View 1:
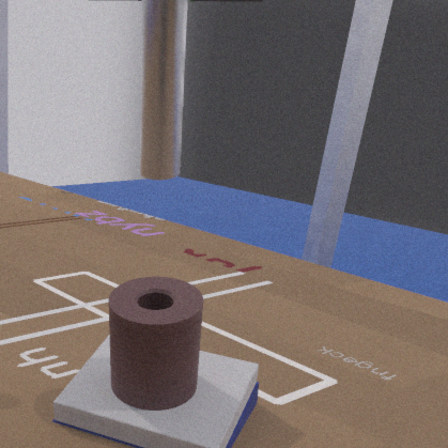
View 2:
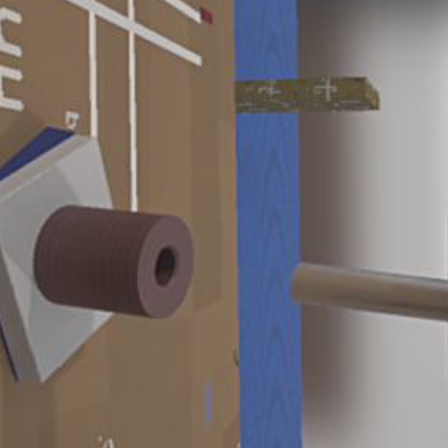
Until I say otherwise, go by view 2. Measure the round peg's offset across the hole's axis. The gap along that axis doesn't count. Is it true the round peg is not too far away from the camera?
No
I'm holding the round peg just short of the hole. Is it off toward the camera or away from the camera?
It's off away from the camera.
